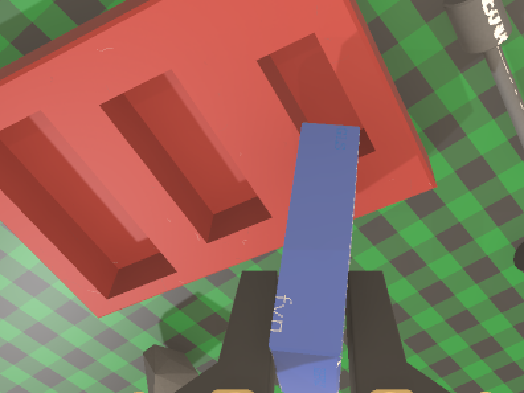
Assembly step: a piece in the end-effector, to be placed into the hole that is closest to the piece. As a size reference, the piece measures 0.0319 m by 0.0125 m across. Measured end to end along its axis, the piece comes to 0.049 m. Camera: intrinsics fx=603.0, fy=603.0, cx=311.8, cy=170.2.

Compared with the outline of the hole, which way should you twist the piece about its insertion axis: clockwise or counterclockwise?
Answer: Twist it counterclockwise.
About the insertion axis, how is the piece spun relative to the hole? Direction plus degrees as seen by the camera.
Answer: CW 27°
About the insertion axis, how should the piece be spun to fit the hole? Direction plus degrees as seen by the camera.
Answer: CCW 27°
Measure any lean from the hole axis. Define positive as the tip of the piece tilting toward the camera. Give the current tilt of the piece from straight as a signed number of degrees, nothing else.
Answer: 23
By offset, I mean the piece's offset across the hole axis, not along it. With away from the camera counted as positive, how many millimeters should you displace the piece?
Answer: -11.5 mm
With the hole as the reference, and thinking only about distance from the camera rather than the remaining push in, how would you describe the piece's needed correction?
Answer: Closer to the camera
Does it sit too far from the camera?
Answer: Yes.
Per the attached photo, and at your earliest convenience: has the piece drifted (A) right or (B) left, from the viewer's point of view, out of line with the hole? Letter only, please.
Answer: A
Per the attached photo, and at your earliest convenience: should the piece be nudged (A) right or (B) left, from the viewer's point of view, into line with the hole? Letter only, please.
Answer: B
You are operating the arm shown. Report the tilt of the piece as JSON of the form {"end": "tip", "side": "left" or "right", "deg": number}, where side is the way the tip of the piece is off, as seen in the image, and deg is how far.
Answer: {"end": "tip", "side": "right", "deg": 7}
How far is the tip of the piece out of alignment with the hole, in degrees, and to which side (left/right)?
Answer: 7 degrees, right
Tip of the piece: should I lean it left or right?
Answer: Left.
